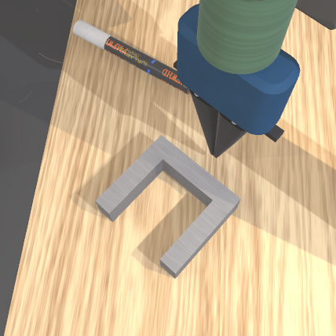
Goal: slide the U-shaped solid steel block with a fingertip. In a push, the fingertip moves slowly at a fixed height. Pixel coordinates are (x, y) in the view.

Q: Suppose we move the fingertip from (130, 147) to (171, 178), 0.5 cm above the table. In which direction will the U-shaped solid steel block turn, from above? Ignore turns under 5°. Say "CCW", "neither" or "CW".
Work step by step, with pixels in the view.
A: In the view, it goes mostly right.
The center of mass is at (174, 197).
The push's line passes above the center of mass.
Pushing right, above the center of mass, turns it clockwise.
Answer: CW
